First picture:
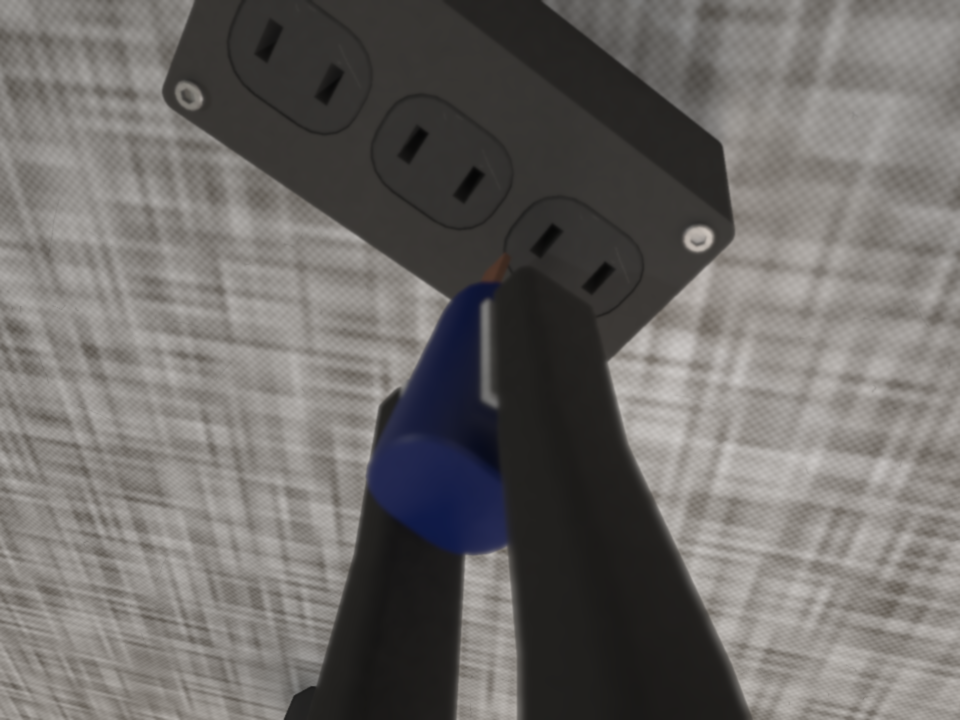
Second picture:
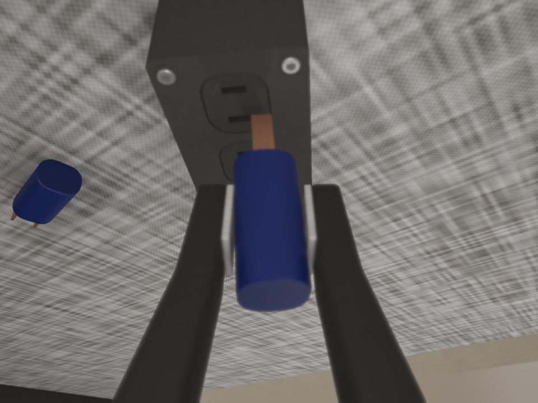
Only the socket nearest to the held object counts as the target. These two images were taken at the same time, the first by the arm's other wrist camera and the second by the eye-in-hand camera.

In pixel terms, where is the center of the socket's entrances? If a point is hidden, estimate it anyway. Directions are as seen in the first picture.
(572, 259)
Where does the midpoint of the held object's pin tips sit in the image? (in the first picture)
(523, 285)
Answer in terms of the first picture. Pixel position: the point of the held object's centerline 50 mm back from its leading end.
(458, 466)
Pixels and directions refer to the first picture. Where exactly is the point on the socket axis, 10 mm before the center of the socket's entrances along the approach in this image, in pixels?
(566, 284)
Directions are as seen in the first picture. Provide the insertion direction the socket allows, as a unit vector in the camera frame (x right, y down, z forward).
[0.20, -0.56, 0.80]
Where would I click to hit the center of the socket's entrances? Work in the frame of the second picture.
(236, 105)
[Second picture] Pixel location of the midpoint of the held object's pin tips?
(261, 129)
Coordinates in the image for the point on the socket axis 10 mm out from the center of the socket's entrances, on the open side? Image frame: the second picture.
(236, 128)
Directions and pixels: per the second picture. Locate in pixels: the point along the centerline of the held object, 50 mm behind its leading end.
(272, 272)
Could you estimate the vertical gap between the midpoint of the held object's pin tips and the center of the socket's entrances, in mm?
6.4 mm
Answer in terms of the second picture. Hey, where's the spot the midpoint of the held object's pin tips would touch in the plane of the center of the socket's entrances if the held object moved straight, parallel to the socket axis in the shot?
(261, 115)
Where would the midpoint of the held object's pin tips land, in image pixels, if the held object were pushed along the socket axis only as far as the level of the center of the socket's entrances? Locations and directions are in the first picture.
(528, 269)
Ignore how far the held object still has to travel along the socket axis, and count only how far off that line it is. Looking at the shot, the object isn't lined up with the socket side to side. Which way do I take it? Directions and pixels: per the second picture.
Left
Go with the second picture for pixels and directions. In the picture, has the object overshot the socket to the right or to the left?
It has overshot to the right.
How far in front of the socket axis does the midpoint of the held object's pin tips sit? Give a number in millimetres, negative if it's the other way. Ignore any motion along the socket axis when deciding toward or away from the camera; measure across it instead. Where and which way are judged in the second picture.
-4.4
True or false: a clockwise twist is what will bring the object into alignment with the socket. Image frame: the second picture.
False
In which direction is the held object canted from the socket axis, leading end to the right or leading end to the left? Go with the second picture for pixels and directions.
Left
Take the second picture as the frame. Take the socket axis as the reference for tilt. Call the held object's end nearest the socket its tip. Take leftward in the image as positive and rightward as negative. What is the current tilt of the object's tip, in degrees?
2.3°
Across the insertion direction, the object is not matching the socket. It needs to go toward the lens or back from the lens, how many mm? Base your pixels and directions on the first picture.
Toward the lens, 4.6 mm.
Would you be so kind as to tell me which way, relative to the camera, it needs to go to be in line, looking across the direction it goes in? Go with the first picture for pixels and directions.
Toward the camera
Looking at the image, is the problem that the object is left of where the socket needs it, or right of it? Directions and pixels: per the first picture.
It's left of it.
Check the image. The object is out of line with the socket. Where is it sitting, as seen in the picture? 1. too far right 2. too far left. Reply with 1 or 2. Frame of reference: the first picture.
2
